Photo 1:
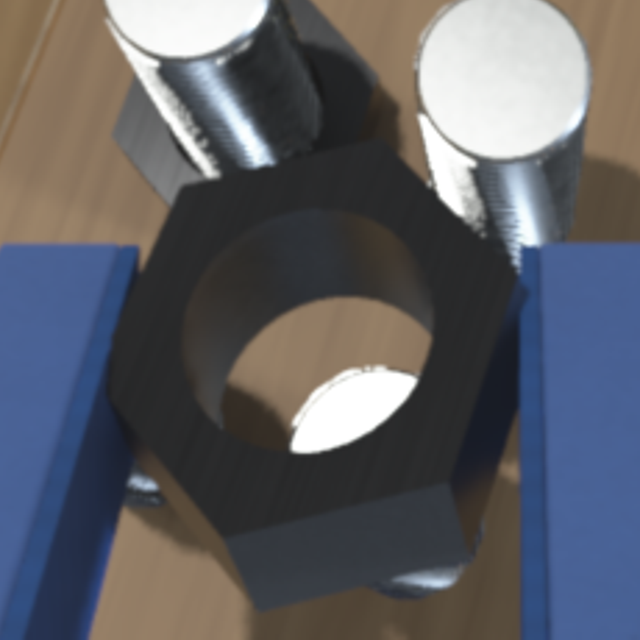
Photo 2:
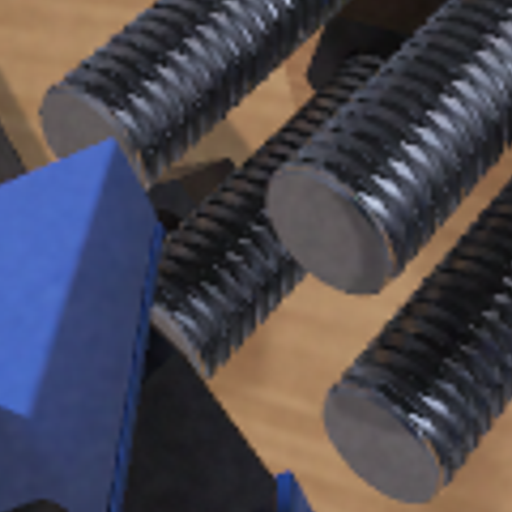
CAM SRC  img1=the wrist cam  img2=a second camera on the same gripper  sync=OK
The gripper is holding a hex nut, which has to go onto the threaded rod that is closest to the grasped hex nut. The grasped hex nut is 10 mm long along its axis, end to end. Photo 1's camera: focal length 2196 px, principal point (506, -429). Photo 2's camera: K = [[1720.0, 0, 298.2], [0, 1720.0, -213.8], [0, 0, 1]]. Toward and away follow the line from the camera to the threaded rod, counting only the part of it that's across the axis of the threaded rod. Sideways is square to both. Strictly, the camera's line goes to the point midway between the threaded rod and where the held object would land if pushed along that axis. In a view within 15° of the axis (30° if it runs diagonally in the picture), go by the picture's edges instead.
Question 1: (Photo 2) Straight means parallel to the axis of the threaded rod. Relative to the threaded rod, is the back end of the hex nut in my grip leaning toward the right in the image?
No
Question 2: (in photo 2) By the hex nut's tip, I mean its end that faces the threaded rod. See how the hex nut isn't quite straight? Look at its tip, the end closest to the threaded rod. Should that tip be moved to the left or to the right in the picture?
Left
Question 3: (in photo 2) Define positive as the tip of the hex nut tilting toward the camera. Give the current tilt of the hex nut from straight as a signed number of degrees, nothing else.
17.8
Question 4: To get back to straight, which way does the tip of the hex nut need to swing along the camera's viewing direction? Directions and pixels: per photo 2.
Away from the camera
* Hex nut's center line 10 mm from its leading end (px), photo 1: (307, 327)
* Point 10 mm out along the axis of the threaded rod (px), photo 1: (370, 453)
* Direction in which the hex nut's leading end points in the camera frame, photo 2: [0.74, -0.55, 0.39]
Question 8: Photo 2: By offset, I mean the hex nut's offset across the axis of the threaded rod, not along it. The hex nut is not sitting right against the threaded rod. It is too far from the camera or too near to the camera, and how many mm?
Too far from the camera, by 2.4 mm.
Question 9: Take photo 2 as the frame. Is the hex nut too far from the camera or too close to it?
Too far from the camera, by 2.4 mm.
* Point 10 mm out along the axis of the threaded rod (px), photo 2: (241, 325)
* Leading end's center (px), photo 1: (336, 410)
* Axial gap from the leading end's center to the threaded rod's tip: 15.3 mm
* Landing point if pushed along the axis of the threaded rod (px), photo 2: (318, 252)
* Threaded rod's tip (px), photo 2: (325, 235)
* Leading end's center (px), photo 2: (186, 393)
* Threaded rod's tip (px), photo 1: (380, 468)
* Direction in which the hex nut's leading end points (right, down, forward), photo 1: [0.09, 0.70, 0.71]
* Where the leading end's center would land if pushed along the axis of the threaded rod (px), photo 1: (353, 437)
